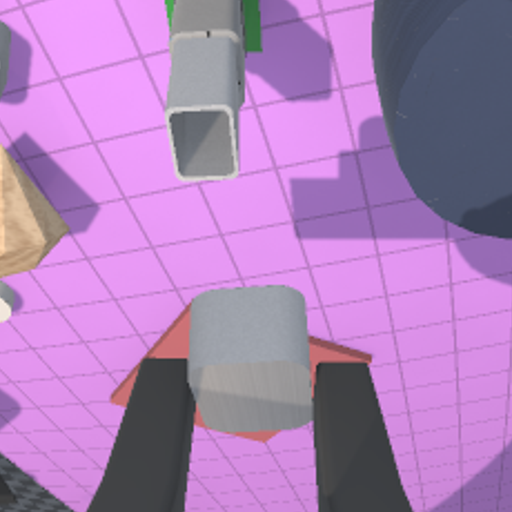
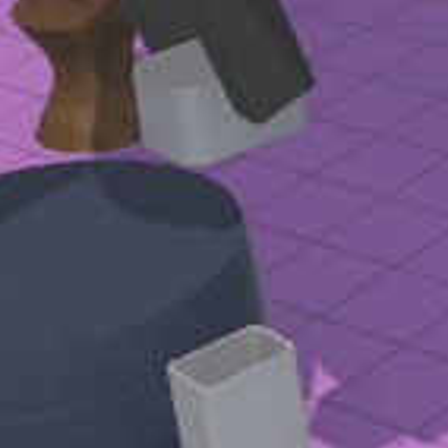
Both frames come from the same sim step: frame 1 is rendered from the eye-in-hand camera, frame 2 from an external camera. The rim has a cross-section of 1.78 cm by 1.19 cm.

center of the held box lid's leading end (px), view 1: (252,327)
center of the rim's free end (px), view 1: (202,144)
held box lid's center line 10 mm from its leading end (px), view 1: (253,383)
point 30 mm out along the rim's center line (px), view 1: (194,276)
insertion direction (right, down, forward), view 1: [0.02, -0.72, 0.70]
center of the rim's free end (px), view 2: (230,357)
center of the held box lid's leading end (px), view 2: (225,132)
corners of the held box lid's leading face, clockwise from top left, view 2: (132,142), (253,95), (318,122), (195,171)
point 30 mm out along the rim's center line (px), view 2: (200,186)
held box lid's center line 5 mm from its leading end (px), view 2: (221,102)
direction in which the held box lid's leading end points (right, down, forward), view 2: [0.08, 0.93, 0.37]
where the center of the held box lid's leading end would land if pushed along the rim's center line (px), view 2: (256,314)
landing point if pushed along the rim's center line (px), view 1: (252,183)

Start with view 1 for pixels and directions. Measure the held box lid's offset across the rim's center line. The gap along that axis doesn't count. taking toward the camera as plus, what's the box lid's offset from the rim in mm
-9.3 mm

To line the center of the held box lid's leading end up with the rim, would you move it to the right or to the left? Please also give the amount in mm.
9.2 mm left

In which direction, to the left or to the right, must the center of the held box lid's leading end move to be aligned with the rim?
left

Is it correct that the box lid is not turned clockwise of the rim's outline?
Yes

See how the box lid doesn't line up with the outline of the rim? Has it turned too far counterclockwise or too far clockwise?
counterclockwise

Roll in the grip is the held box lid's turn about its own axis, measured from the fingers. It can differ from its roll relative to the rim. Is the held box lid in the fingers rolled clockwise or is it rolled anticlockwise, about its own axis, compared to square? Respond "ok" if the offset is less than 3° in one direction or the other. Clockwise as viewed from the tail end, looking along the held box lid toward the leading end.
anticlockwise

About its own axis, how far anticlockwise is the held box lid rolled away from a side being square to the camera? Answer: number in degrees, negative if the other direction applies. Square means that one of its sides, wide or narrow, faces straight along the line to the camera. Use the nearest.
5

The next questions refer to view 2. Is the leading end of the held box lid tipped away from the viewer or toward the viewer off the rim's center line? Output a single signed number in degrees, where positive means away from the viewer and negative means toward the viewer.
-1

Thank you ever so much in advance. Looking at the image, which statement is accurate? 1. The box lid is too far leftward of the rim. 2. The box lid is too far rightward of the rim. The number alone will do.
2

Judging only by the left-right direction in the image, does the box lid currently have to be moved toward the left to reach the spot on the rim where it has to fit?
Yes
